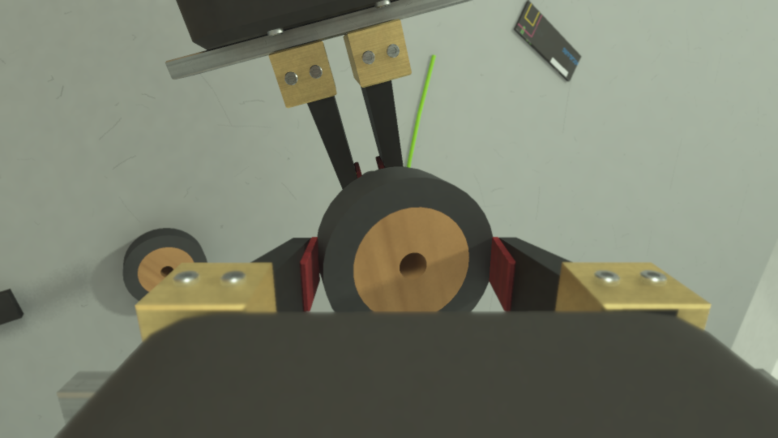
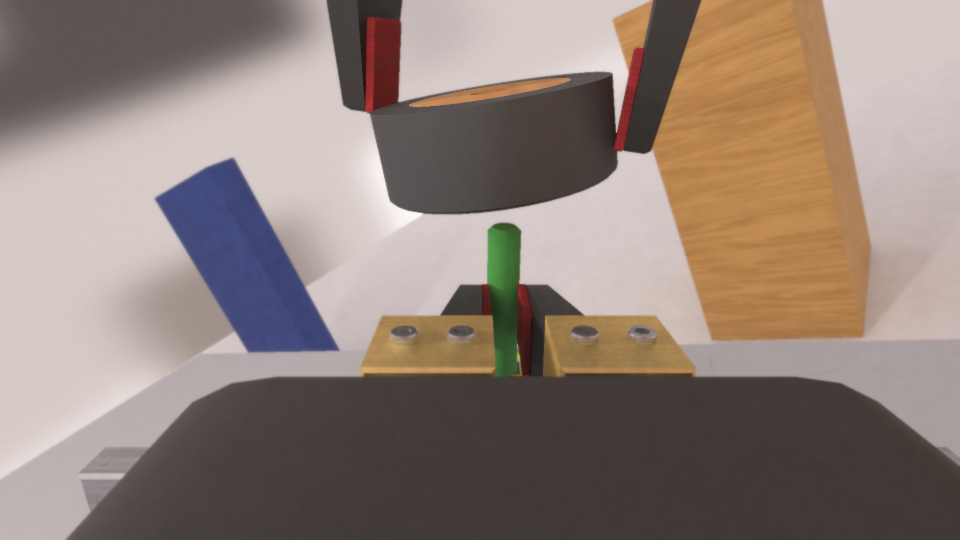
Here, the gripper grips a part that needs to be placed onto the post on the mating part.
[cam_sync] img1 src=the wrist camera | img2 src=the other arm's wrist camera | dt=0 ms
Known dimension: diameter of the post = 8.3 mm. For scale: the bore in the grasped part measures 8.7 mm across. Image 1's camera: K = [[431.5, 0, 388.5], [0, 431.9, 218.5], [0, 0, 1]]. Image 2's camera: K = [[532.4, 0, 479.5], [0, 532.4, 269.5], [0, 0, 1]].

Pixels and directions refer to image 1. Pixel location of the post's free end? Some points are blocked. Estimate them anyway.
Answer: (387, 231)

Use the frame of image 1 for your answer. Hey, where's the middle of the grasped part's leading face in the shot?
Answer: (394, 244)

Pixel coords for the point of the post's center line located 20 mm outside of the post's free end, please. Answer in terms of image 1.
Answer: (394, 252)

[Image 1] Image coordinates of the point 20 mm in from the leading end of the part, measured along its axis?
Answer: (413, 266)

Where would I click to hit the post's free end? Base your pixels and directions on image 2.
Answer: (504, 226)

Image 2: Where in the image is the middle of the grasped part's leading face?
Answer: (501, 179)

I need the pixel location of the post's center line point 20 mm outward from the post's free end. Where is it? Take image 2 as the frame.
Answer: (506, 143)

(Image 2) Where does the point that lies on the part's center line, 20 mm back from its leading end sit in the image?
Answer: (489, 92)

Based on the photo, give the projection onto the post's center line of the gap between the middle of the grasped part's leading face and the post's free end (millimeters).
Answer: 11.5 mm

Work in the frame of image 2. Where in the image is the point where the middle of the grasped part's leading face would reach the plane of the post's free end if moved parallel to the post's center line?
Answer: (500, 225)

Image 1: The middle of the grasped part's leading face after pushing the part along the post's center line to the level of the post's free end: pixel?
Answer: (390, 233)

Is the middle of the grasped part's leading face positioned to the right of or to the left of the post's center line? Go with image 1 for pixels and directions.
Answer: Right

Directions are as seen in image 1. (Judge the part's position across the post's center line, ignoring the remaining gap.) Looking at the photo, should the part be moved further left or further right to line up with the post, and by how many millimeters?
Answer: Further left, 0.9 mm

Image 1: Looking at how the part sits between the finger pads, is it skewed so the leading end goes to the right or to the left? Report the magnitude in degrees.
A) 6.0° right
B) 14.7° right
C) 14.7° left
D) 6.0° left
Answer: C

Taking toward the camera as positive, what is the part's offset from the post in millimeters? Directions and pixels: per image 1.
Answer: -0.9 mm
